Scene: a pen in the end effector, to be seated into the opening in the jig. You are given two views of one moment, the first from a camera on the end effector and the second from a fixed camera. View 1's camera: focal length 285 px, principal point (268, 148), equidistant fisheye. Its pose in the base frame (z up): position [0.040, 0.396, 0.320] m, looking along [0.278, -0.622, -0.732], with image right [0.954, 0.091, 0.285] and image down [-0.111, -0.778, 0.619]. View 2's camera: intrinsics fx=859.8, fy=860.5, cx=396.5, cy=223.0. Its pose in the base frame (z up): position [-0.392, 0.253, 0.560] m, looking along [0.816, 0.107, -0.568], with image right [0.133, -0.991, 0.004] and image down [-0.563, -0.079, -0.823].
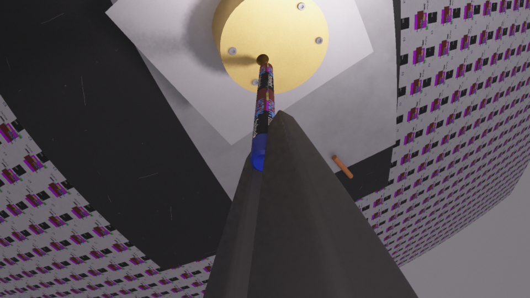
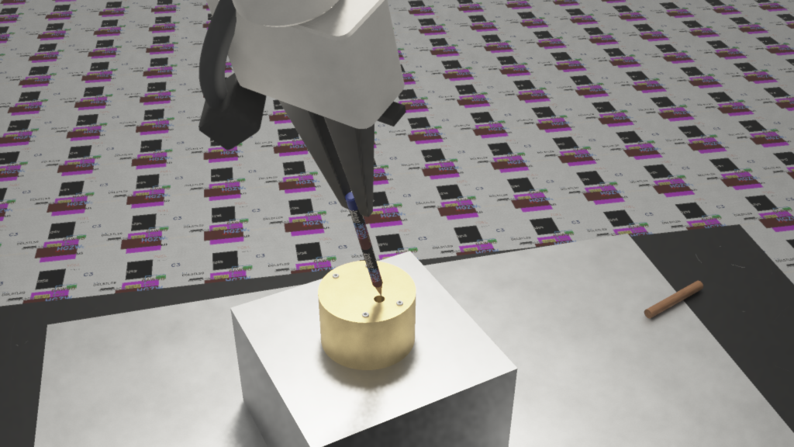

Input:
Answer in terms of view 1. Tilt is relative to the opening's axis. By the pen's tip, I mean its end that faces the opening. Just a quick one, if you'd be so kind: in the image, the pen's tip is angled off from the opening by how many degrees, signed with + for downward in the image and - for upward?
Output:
+8.5°

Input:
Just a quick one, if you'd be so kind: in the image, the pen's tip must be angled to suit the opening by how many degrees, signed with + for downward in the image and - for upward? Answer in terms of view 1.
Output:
-8.5°

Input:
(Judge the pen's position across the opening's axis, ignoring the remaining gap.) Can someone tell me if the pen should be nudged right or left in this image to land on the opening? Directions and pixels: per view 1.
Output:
It should be nudged left.

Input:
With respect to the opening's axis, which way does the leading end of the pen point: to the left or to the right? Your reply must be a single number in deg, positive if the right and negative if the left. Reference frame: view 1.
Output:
16.4

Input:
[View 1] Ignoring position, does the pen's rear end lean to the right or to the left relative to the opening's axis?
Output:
left

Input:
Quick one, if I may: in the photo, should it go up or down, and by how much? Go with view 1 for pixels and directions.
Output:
Up, 1.4 mm

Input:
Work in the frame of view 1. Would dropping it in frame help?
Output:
No

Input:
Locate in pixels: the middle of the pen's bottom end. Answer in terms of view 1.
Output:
(266, 62)

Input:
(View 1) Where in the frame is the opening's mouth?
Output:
(262, 59)

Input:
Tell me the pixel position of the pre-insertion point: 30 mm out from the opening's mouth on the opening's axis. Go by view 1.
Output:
(276, 79)

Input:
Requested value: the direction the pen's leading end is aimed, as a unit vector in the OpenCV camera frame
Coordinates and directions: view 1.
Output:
[0.00, -0.53, 0.85]

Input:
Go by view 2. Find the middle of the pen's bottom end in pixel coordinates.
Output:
(381, 295)

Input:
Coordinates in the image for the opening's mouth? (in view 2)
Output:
(379, 298)

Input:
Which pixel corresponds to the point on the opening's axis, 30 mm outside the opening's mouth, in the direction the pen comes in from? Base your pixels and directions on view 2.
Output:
(379, 266)

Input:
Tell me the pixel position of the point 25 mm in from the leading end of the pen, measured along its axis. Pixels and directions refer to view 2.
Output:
(375, 276)

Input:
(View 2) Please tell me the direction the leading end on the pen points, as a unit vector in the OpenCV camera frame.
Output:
[0.16, 0.62, 0.77]

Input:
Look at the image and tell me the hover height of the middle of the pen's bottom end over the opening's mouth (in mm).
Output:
1.2

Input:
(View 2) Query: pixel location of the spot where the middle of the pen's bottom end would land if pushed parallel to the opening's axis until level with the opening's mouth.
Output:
(381, 297)

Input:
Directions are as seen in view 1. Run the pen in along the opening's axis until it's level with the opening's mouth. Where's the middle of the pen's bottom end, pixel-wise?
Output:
(266, 61)

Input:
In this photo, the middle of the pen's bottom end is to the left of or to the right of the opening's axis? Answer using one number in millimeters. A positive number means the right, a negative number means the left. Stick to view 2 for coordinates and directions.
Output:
1.5

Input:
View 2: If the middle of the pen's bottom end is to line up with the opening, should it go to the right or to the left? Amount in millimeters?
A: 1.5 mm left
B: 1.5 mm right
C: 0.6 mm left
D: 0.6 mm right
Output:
A

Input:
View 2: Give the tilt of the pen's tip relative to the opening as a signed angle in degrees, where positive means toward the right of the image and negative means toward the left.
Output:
+9.5°

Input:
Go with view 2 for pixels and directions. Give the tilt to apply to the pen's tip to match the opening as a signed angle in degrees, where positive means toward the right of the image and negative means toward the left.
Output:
-9.5°
